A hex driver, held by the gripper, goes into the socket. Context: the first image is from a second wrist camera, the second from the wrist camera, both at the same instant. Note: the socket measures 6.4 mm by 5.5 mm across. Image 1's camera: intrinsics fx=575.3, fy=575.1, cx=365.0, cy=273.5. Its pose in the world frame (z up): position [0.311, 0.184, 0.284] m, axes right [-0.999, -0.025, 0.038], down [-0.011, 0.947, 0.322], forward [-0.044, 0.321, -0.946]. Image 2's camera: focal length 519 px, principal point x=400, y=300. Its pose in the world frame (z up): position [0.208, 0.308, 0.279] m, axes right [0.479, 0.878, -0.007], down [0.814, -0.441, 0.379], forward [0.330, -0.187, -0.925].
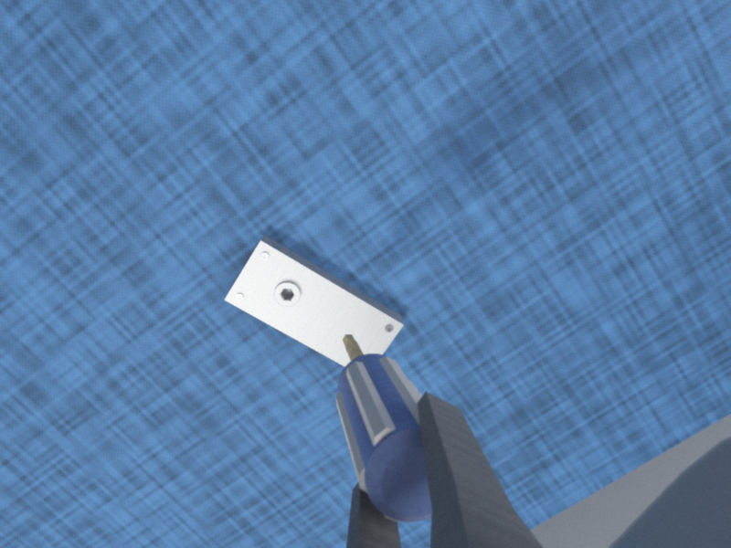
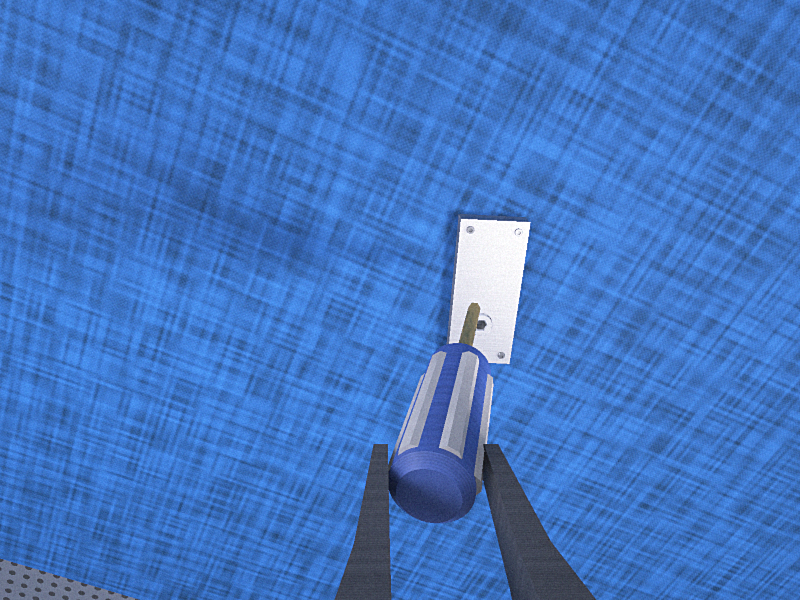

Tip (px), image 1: x=348, y=339
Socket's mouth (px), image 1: x=287, y=294
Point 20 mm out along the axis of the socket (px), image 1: x=283, y=310
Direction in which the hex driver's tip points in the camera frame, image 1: [-0.15, -0.14, 0.98]
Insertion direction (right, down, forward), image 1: [-0.04, -0.32, 0.95]
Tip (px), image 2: x=474, y=307
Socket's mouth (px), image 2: x=480, y=325
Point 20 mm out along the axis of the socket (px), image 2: x=486, y=341
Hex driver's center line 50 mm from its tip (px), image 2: x=462, y=356
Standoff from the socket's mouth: 42 mm
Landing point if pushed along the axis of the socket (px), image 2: x=464, y=277
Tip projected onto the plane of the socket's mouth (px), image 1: x=347, y=303

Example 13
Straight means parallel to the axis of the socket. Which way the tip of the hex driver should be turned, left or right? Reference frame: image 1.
It should be turned to the right.

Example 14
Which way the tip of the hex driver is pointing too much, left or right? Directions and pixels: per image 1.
It points too much to the left.

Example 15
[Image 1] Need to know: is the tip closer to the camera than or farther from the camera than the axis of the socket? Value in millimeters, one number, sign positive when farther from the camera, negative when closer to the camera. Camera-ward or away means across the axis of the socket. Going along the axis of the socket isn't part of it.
+1

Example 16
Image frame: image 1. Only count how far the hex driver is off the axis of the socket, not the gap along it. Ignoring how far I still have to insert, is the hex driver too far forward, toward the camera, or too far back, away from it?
It's too far back.

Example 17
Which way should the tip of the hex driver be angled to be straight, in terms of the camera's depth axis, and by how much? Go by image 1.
Toward the camera, 11°

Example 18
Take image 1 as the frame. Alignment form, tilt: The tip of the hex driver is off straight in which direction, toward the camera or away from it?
The tip is off straight by 11° away from the camera.

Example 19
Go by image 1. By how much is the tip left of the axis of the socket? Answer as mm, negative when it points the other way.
-31

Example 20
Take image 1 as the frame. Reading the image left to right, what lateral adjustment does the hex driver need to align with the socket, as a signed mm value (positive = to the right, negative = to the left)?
-31 mm

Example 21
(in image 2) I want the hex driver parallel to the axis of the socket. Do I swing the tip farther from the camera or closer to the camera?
Closer

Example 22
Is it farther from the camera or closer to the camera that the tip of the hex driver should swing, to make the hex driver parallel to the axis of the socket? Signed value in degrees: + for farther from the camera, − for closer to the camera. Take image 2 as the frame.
-5
